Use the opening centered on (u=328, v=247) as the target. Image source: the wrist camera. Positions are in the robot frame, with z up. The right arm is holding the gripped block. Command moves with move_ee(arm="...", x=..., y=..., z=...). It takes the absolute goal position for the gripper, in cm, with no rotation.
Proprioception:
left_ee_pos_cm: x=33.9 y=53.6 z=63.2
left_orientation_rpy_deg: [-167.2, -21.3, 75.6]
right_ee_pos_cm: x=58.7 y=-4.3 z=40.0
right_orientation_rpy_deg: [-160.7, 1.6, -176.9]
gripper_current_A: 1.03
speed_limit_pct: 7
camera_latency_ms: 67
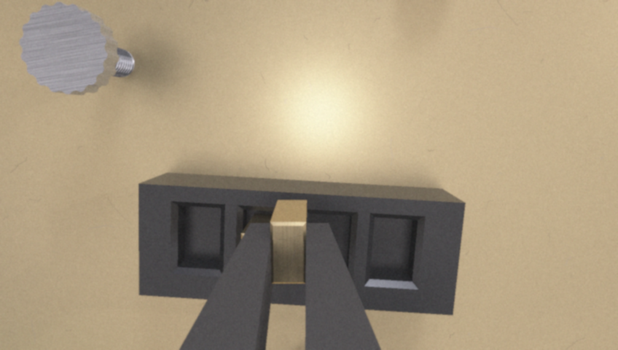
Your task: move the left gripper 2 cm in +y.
move_ee(arm="left", x=33.9, y=55.6, z=63.2)
